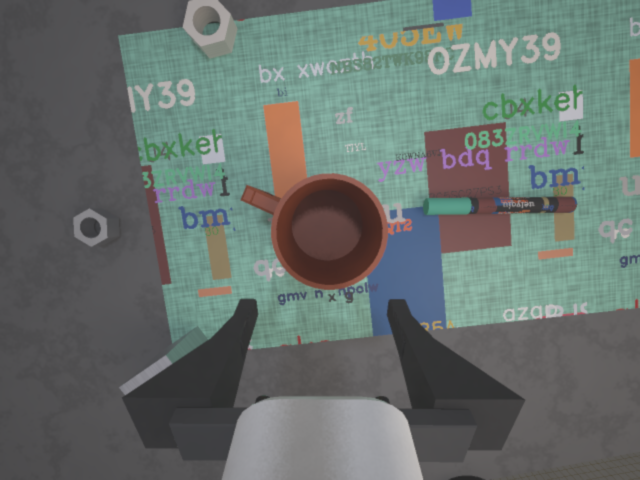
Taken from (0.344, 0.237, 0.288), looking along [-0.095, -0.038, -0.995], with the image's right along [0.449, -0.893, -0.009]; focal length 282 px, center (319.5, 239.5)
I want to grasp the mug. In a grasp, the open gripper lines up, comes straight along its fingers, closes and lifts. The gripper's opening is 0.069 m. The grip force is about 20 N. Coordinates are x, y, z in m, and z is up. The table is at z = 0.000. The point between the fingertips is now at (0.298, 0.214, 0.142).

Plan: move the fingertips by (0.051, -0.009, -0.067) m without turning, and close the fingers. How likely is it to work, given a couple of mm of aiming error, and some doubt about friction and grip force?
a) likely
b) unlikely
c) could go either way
a

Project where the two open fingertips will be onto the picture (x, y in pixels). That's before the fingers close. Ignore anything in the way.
(318, 223) and (410, 223)

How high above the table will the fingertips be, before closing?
0.075 m

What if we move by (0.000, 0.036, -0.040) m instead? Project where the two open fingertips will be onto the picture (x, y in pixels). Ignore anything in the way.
(223, 263) and (326, 263)

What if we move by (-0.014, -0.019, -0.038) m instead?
(286, 318) and (389, 318)
